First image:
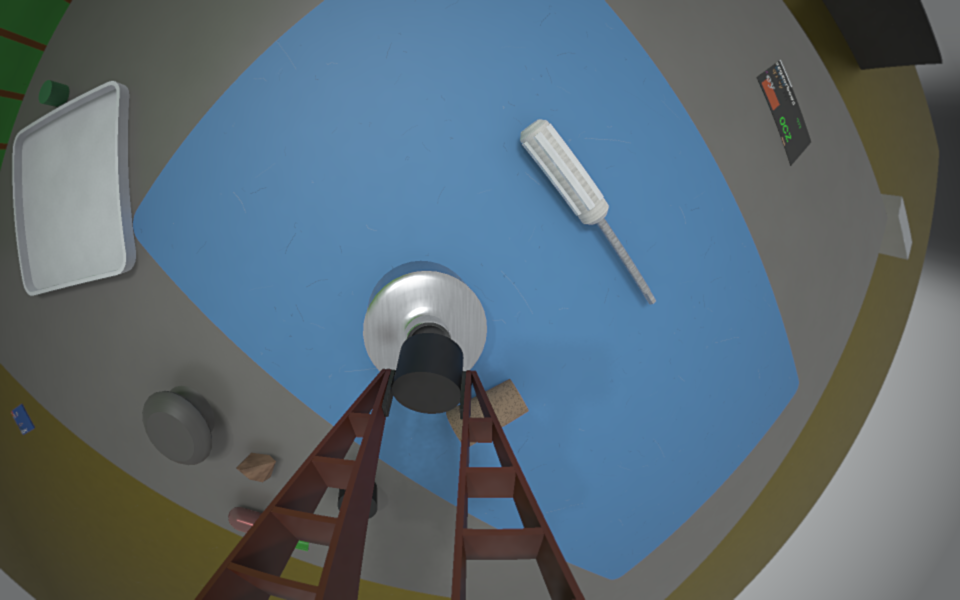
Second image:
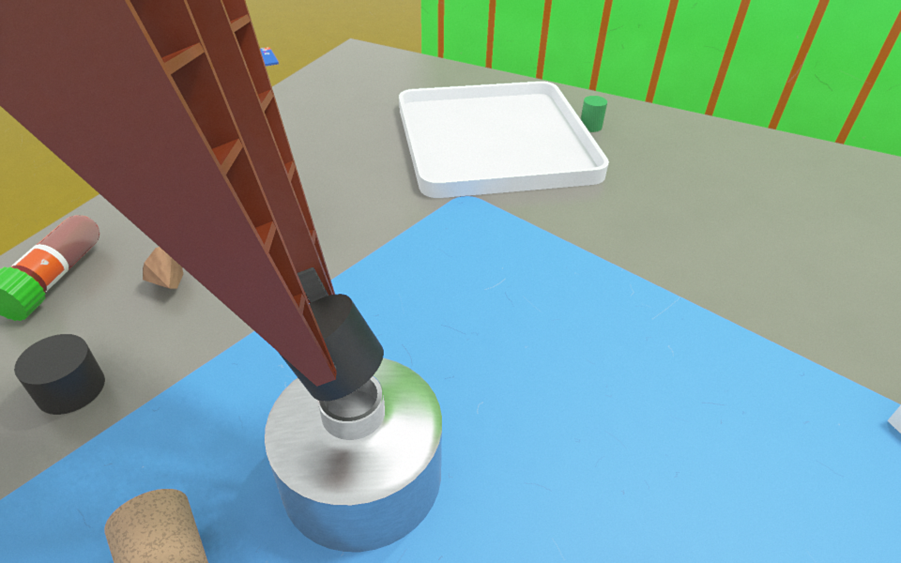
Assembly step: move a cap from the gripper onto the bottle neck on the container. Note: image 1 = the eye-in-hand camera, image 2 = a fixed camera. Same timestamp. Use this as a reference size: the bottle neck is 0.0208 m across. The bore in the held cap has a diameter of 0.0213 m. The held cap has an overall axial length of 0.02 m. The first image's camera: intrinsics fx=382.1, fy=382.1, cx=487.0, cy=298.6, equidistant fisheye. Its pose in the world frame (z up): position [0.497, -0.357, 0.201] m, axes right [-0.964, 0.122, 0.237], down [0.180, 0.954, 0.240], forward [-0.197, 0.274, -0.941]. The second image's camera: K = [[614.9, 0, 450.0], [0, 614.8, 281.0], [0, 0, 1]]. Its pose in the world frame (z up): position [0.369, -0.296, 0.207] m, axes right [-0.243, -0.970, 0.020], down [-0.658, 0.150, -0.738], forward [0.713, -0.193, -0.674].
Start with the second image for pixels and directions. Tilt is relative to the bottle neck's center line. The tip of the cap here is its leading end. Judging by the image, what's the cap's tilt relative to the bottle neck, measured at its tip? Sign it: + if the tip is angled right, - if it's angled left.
23°
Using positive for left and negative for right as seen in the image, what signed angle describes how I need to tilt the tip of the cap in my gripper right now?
23°
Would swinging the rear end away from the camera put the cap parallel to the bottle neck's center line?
No
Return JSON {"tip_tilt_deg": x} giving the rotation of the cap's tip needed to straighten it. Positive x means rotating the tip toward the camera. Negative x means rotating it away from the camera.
{"tip_tilt_deg": -16}
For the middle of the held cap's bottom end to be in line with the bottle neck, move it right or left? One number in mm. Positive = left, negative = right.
0.0
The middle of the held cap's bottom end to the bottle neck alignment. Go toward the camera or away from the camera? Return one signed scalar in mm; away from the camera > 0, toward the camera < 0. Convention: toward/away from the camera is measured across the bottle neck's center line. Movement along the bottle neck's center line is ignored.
0.0
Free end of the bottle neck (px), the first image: (428,344)
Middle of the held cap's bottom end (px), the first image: (431,355)
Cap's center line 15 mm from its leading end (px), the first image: (427,384)
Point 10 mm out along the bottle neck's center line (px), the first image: (431,353)
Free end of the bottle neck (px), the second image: (350,395)
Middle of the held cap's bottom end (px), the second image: (347,369)
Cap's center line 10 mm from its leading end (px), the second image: (330,346)
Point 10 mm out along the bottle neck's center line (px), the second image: (347,375)
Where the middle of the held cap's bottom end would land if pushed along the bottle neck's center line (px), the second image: (350,395)
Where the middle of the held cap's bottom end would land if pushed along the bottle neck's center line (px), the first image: (428,344)
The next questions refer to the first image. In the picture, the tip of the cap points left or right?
right
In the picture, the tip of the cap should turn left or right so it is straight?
left
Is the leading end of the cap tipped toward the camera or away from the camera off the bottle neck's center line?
Toward
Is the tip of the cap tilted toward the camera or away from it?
toward
